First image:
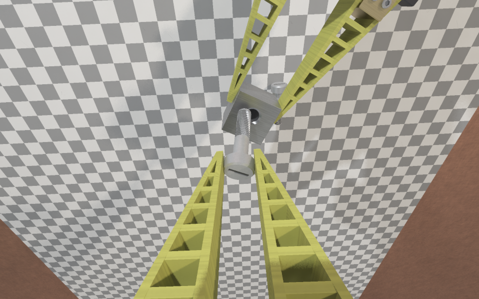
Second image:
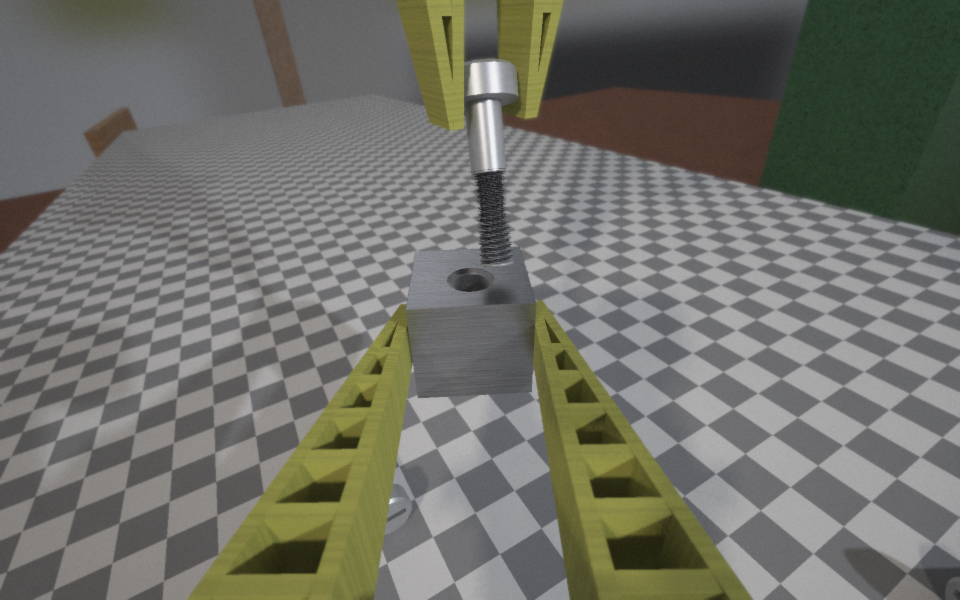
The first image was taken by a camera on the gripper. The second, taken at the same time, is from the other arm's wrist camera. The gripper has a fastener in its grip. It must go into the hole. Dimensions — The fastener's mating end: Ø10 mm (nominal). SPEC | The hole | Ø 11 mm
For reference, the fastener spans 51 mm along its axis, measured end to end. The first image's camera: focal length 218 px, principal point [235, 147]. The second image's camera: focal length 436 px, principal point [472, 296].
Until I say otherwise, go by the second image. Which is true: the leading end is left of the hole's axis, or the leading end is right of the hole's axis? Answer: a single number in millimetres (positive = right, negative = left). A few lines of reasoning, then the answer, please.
Leading end at [497, 264], hole at [470, 279]
Gap along the axis ≈ 5.6 mm
Pushed straight in, it lands at [497, 281]
Its miss has a component of 26.5 px right
Scale that way ≈ 3.41 px/mm
Offset = 26.5 / 3.41 = 7.8 mm
Answer: 7.8
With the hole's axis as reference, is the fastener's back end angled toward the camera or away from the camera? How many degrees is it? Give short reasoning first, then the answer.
If it were straight, the fastener would be seen about 62° from end-on
It's seen about 82° from end-on
Its back end leans 82 - 62 = 20° away from the camera, so its leading end points toward the camera
Answer: 20° away
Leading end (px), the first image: [244, 113]
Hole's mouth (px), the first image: [252, 116]
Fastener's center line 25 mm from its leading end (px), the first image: [241, 139]
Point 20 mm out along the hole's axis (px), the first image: [254, 128]
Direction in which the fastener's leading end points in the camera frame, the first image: [0.09, -0.78, 0.61]
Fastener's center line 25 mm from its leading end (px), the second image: [488, 173]
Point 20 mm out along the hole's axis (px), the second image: [467, 215]
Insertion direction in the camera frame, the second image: [0.03, 0.84, 0.54]
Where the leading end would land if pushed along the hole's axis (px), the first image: [244, 110]
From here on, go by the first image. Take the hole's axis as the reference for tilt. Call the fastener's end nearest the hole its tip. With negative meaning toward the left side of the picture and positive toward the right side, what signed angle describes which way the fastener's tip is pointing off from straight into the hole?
+8°
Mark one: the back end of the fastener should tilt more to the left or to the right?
right
